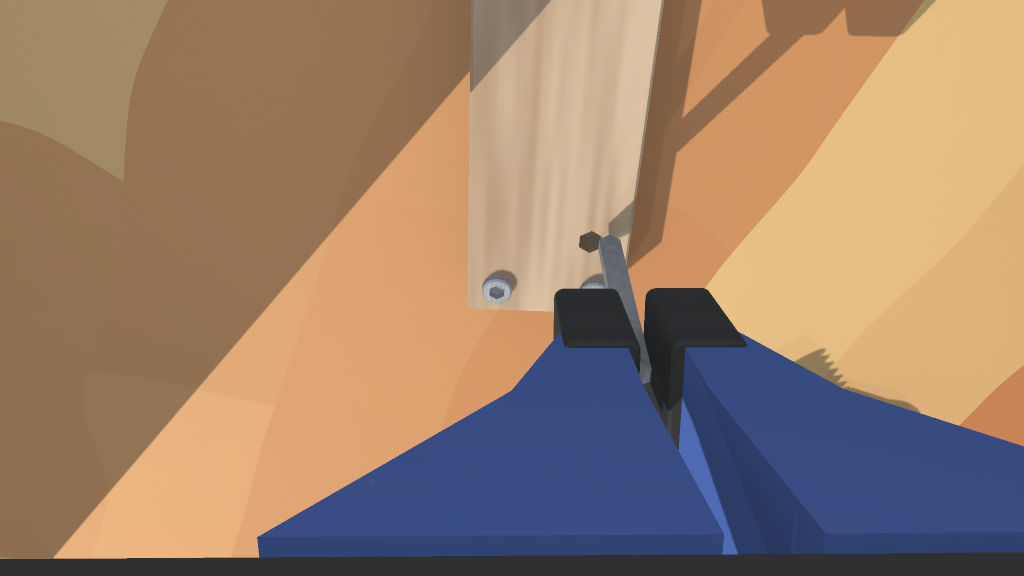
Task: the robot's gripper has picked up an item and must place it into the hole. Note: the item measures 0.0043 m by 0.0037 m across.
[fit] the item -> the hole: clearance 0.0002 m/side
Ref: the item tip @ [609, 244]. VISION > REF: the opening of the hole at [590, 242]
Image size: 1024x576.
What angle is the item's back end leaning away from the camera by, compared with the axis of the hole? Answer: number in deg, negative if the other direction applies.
-3.2
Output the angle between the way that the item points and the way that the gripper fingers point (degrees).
13.7
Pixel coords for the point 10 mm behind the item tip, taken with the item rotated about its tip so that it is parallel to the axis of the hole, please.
[614, 276]
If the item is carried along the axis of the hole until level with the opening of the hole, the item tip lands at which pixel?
[608, 238]
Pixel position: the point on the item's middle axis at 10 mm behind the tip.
[615, 273]
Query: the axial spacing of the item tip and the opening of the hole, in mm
2
